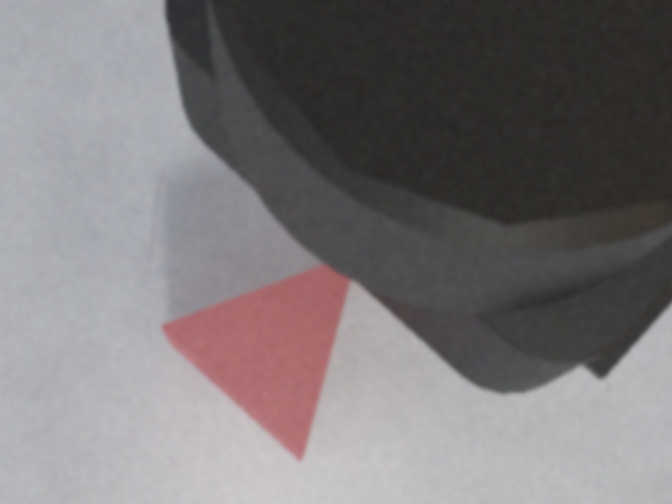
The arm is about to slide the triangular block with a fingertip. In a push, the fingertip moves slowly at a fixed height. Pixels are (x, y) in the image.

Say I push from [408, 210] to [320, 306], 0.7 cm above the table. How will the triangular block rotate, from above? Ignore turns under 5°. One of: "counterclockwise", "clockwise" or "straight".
straight
